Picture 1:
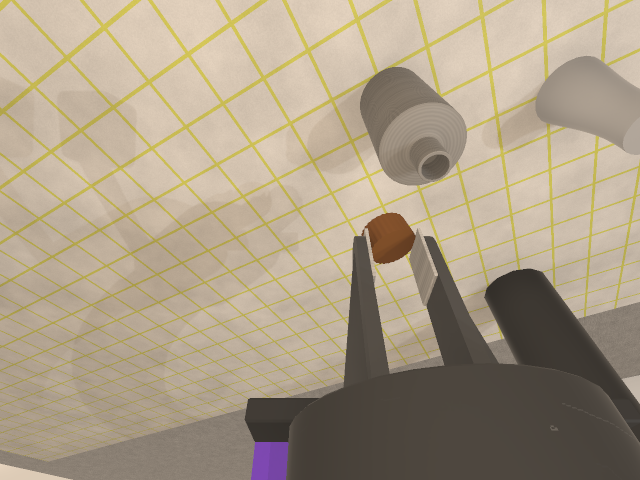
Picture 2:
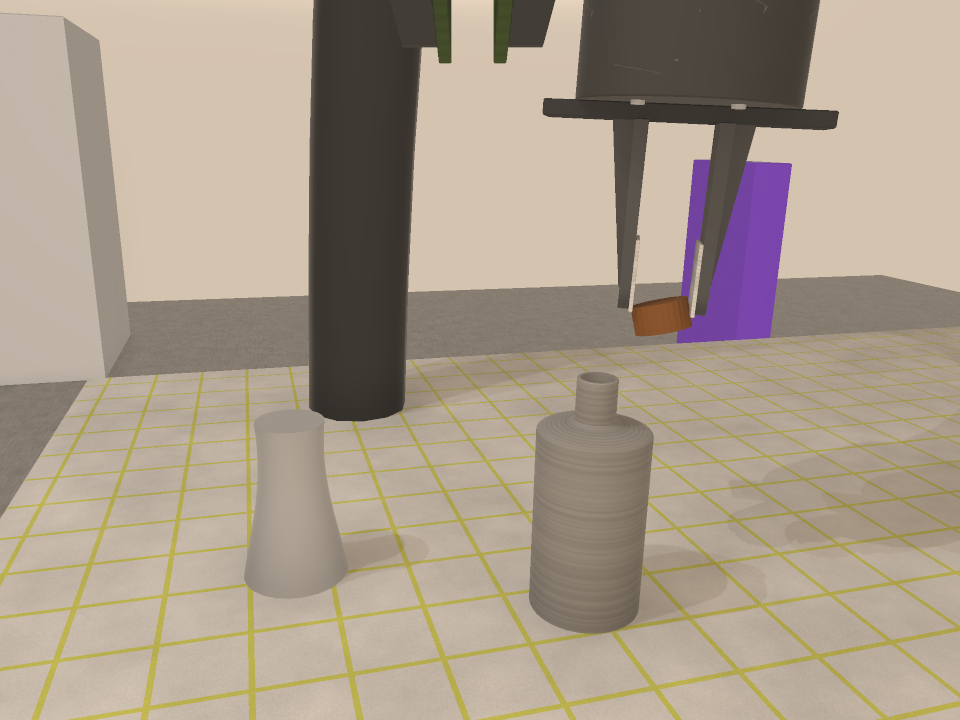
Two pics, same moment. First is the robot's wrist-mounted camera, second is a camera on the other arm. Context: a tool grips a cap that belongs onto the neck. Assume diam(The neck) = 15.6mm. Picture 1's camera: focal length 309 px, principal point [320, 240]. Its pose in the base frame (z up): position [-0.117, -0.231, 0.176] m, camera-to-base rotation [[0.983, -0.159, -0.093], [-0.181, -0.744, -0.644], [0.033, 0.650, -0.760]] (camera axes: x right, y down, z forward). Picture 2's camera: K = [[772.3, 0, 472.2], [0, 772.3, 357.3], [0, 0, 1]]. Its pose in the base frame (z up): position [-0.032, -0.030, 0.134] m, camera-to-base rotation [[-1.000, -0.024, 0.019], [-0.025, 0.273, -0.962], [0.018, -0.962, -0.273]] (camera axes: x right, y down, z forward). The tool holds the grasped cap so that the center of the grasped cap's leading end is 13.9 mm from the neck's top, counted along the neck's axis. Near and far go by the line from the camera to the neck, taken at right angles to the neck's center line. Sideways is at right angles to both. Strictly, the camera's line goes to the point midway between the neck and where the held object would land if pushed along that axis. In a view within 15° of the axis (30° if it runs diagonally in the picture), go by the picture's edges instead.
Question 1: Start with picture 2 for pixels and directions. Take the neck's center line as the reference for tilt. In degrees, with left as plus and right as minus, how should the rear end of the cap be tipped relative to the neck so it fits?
-14°
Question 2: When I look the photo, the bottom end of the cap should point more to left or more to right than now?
left
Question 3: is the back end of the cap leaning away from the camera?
yes
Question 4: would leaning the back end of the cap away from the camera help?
no
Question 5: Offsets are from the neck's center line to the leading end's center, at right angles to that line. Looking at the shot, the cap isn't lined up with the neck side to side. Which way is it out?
Right
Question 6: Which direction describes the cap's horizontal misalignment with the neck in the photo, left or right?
Right
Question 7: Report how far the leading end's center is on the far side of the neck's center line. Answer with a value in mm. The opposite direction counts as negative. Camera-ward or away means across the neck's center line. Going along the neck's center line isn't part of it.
25
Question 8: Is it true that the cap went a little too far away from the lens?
Yes
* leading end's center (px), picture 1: [382, 230]
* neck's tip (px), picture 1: [435, 167]
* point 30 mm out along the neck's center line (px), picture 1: [460, 204]
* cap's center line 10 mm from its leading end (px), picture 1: [392, 245]
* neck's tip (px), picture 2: [597, 377]
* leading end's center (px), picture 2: [663, 330]
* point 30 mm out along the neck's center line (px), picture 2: [603, 298]
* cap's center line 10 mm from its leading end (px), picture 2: [659, 305]
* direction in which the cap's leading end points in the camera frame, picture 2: [0.20, 0.97, 0.12]
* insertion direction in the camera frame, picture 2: [-0.02, 0.96, 0.27]
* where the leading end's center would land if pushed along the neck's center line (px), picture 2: [660, 364]
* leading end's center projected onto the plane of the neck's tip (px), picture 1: [377, 213]
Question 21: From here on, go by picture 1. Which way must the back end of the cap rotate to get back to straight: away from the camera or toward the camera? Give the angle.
Toward the camera, 12°
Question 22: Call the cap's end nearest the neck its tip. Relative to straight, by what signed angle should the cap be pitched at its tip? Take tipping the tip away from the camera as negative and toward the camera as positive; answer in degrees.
-12°
